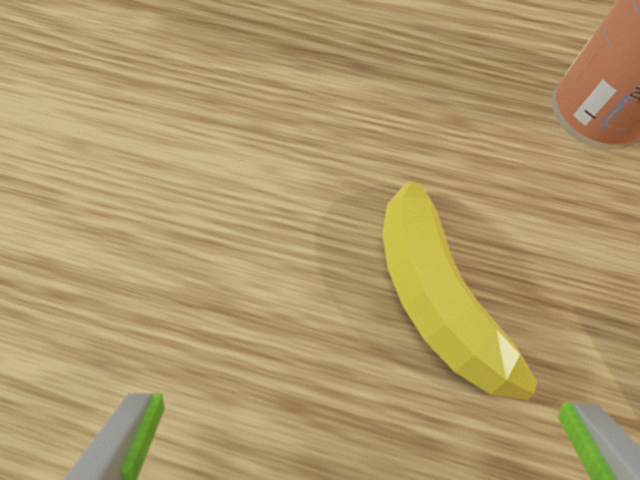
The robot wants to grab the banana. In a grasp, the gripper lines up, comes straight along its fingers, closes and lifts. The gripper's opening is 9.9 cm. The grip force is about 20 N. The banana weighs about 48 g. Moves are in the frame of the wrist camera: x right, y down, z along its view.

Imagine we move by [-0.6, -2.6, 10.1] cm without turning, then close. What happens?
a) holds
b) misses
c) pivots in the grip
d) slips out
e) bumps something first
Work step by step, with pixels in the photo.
Open fingertips: [223, 269] and [434, 273]
Their height above the table: 0.6 cm
Way in: a finger hits the banana at [451, 321].
Answer: e
